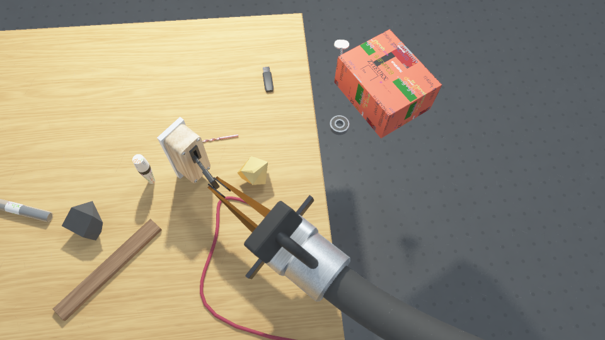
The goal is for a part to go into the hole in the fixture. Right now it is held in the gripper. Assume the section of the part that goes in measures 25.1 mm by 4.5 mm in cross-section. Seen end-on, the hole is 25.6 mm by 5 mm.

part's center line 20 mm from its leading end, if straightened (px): (206, 167)
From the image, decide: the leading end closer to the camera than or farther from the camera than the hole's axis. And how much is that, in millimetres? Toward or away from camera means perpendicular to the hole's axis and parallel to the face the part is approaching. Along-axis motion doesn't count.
Hard to tell from this view: probably between 2.0 mm closer and 12.0 mm farther. A closer look or another angle would help.
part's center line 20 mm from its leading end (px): (203, 169)
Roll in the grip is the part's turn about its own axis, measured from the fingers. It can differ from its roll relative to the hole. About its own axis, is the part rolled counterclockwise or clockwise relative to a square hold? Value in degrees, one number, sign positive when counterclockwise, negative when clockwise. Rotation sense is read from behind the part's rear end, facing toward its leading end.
-5
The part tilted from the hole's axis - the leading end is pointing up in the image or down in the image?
up
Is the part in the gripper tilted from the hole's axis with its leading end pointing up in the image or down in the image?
up
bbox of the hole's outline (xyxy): [193, 149, 199, 160]
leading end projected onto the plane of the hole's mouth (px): (194, 157)
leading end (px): (196, 159)
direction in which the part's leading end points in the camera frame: [-0.60, -0.73, 0.34]
